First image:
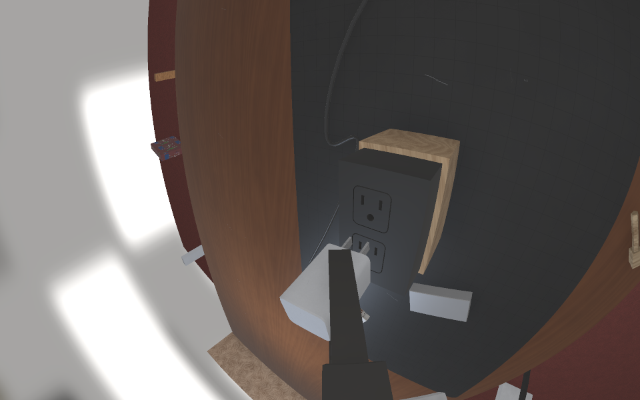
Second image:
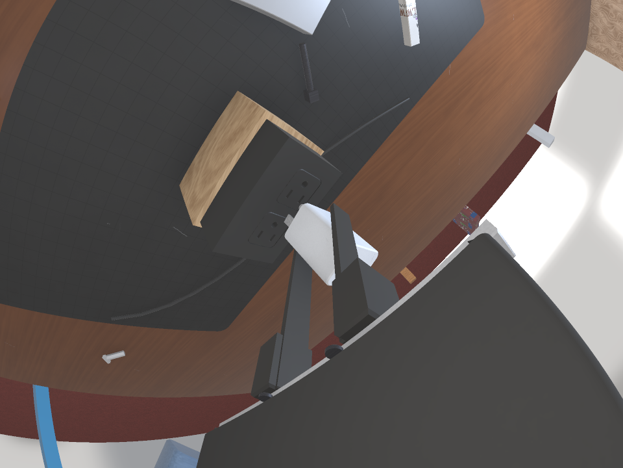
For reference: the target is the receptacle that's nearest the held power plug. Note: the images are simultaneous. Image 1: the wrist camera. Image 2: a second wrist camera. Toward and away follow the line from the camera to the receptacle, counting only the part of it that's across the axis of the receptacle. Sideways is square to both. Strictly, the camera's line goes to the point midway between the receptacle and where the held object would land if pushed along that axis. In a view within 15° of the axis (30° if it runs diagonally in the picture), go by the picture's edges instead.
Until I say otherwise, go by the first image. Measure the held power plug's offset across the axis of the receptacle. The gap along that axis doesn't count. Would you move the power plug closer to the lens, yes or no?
No
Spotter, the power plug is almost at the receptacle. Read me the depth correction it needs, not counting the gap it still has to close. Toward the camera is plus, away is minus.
-10.8 mm
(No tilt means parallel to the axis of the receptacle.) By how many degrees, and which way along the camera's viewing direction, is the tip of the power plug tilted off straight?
4° toward the camera
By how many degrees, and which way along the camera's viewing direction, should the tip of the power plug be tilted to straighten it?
4° away from the camera
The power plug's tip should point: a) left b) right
b
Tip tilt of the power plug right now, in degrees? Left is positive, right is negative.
+6°
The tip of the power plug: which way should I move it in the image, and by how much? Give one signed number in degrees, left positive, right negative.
-6°
